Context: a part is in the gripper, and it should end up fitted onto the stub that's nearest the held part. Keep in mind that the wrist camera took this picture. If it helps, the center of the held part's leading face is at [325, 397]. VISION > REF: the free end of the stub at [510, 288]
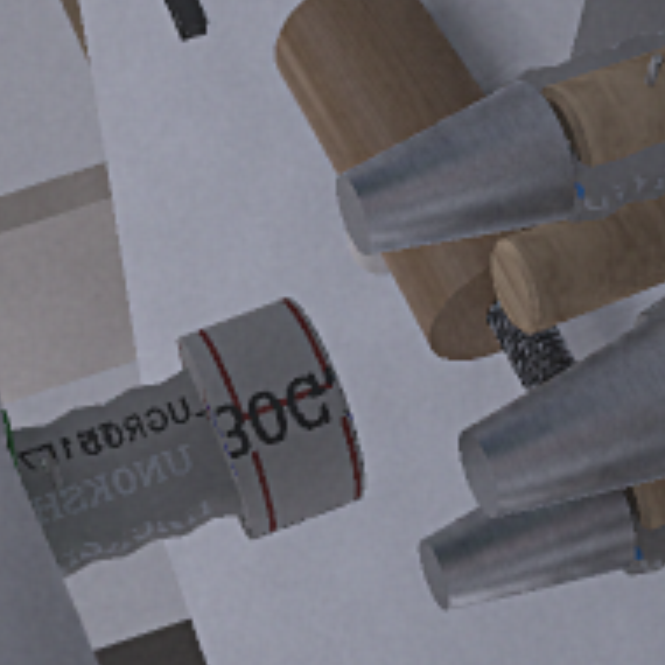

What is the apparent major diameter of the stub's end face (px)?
86
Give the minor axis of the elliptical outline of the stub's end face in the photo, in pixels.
30
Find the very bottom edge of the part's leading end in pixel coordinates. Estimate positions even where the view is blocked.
[360, 498]
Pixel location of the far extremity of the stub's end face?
[496, 294]
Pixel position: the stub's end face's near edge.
[525, 282]
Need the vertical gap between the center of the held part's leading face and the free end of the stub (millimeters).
24
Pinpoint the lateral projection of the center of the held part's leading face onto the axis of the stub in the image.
[296, 365]
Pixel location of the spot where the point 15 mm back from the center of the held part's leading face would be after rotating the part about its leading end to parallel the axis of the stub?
[170, 450]
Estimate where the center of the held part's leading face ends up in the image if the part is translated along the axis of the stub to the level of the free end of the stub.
[549, 315]
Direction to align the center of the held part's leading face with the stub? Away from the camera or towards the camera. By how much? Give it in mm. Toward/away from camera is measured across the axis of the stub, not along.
8 mm away
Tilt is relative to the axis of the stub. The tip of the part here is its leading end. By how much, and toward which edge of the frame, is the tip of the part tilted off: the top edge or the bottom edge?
2° toward the top edge
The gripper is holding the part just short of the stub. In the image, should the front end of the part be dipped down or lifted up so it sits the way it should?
down
